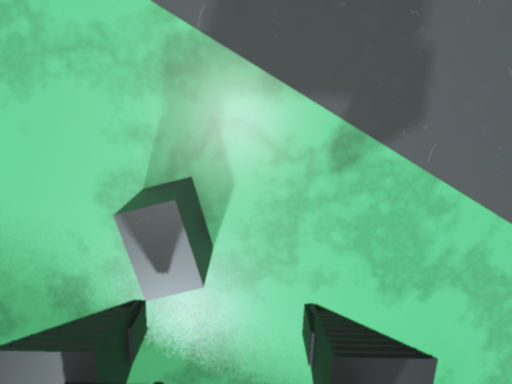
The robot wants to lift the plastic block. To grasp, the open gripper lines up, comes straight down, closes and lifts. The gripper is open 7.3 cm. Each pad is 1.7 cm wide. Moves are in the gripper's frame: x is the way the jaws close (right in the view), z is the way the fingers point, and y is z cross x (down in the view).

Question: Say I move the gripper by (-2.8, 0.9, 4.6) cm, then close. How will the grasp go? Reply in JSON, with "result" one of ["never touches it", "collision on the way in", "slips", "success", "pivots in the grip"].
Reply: {"result": "success"}

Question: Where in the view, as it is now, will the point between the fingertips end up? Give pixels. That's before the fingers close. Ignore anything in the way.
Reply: (183, 282)
